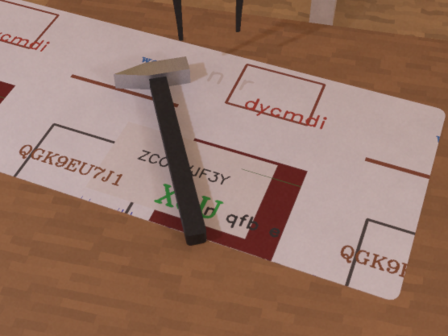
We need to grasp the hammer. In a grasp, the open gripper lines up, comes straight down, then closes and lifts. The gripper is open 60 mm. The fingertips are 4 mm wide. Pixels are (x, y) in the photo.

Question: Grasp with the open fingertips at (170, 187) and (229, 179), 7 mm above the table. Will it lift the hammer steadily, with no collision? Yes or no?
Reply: No
